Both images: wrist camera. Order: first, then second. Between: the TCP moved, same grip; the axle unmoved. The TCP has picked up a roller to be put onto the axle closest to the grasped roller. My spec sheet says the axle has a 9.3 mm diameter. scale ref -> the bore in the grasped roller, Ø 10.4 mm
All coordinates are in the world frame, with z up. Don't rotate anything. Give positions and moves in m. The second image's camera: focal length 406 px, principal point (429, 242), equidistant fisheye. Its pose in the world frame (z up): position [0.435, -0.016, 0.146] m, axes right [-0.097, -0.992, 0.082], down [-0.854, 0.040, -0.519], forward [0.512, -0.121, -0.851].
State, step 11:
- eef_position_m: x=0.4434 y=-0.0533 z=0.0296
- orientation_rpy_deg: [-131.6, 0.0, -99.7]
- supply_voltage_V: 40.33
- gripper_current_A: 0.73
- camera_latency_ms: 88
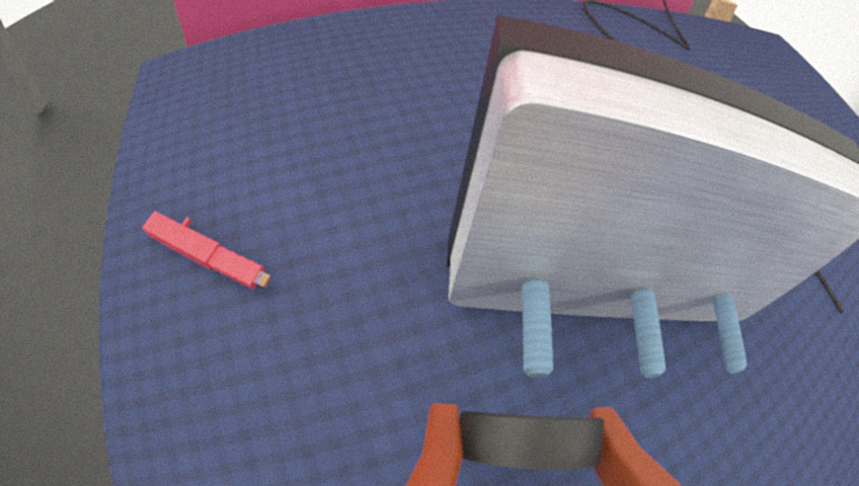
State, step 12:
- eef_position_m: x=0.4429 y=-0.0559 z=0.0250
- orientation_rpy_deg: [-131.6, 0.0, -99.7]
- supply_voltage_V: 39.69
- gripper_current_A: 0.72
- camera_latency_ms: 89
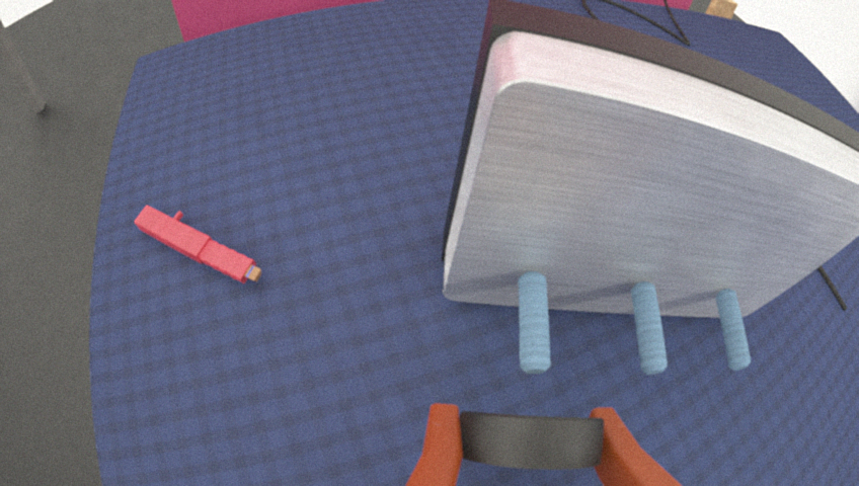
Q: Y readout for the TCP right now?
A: -0.0559
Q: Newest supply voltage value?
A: 39.69 V
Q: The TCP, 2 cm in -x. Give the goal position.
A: x=0.4229 y=-0.0559 z=0.0250
